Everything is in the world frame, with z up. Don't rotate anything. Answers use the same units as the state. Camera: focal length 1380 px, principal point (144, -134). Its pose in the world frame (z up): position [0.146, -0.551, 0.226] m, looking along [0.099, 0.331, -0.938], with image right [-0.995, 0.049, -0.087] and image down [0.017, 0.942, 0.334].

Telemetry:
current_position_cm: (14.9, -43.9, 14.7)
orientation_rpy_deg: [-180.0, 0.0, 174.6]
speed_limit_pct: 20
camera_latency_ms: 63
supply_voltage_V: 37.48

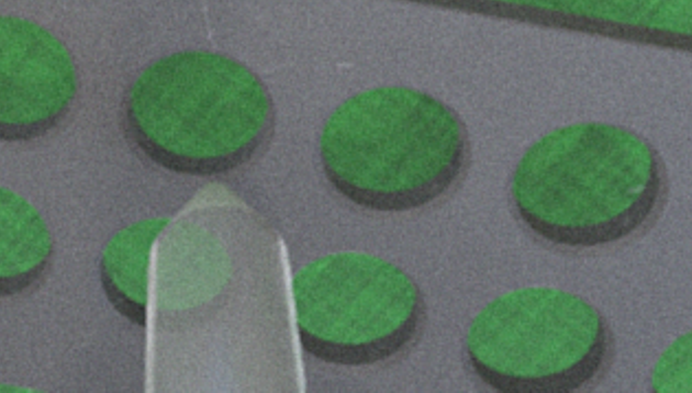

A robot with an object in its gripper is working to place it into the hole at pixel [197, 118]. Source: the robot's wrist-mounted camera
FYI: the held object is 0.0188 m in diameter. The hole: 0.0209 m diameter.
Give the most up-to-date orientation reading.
[-180.0, 0.0, 174.6]
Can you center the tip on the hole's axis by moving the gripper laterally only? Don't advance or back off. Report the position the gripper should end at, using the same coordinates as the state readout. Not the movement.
(15.2, -44.9, 14.7)
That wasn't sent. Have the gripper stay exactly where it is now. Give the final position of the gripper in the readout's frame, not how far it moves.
(14.9, -43.9, 14.7)
